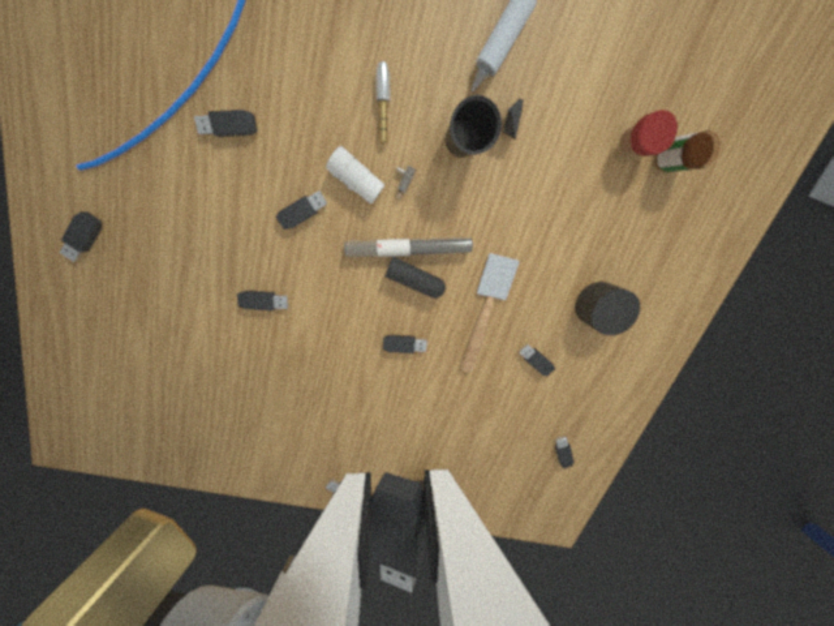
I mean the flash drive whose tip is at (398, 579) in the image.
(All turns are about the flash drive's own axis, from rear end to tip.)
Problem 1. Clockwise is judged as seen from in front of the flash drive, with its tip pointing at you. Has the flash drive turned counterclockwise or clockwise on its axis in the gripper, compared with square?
counterclockwise
